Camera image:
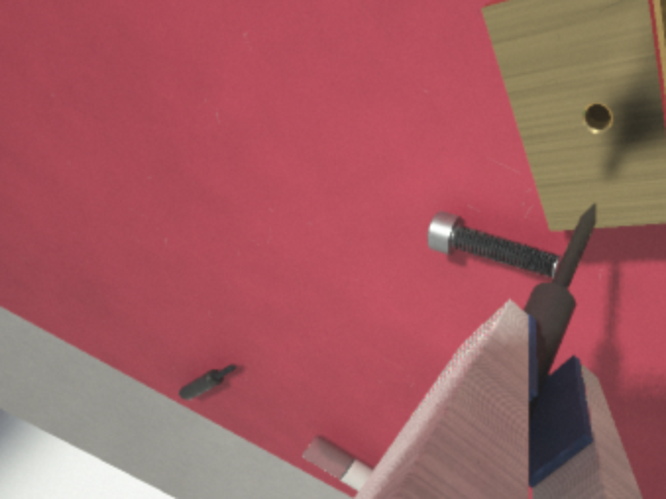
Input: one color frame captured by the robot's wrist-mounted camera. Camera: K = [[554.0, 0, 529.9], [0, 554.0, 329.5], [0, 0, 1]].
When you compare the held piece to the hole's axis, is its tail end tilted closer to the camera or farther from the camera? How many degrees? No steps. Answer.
8° farther

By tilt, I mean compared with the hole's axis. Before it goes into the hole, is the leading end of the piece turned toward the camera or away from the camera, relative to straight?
toward

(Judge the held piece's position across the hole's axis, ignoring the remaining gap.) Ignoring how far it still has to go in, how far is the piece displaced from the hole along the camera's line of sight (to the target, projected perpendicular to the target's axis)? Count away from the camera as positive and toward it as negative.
+18.7 mm

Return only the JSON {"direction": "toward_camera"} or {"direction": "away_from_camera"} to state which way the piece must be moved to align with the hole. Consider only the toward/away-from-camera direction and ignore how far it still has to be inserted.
{"direction": "toward_camera"}

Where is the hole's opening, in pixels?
(597, 118)

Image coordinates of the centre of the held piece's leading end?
(595, 203)

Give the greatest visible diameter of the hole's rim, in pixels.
27

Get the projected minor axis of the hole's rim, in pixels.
25

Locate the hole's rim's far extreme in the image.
(592, 129)

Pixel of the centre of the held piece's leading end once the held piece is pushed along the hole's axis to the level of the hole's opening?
(601, 190)
